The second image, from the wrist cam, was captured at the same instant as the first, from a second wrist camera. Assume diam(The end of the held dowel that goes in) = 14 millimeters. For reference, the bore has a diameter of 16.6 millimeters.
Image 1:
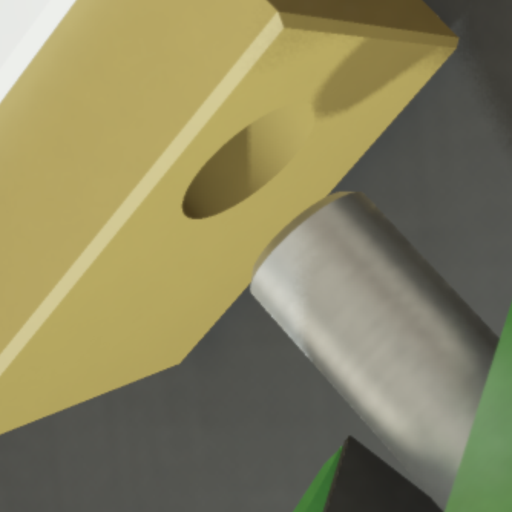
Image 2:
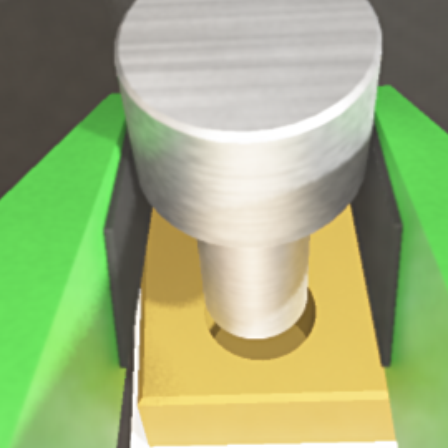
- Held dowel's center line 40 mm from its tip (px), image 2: (247,98)
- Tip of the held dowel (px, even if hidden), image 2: (255,297)
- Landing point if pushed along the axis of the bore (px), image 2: (256,332)
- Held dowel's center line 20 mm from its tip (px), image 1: (443,391)
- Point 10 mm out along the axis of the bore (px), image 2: (259,274)
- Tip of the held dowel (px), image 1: (301,235)
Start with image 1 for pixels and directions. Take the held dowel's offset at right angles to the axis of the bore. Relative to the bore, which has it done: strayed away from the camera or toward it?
toward
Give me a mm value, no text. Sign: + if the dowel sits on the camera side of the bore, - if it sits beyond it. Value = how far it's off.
4
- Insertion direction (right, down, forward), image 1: [-0.68, -0.70, 0.20]
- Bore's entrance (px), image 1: (251,161)
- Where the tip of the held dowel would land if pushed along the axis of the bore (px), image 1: (234,159)
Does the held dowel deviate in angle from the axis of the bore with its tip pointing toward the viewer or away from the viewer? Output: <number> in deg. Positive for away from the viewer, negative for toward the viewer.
0
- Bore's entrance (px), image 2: (259,309)
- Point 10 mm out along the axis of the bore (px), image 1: (315,233)
